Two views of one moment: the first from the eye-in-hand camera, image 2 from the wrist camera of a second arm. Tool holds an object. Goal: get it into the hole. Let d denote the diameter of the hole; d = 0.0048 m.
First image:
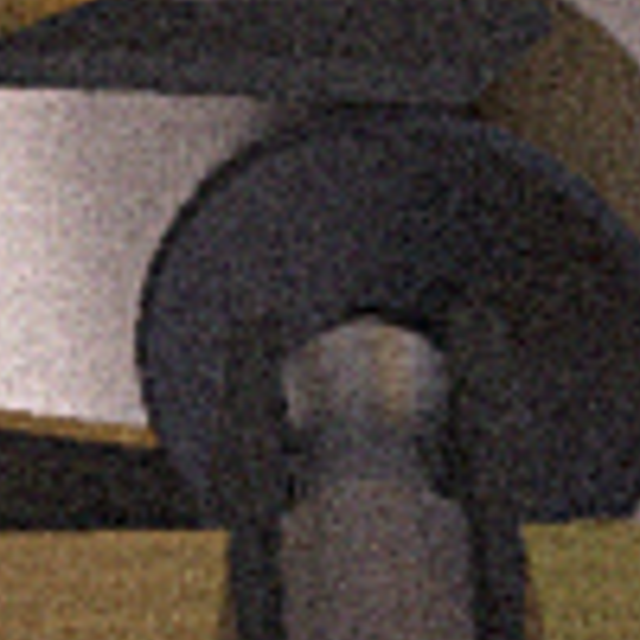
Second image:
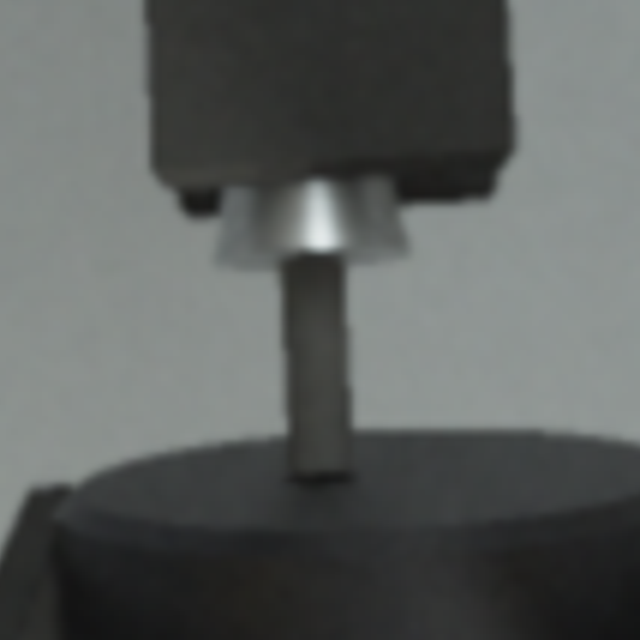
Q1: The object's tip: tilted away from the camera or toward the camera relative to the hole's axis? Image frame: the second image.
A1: toward
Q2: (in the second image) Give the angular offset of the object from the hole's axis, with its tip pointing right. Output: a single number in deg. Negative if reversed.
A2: -1
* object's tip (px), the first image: [364, 339]
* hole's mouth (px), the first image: [365, 336]
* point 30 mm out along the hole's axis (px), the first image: [295, 522]
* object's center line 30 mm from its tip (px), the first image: [374, 529]
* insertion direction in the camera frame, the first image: [0.28, -0.26, 0.93]
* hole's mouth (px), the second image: [321, 478]
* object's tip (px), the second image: [321, 471]
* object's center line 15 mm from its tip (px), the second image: [310, 235]
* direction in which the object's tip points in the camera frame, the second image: [0.04, 1.00, -0.08]
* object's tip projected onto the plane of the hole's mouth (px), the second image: [322, 478]
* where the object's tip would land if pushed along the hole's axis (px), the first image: [364, 337]
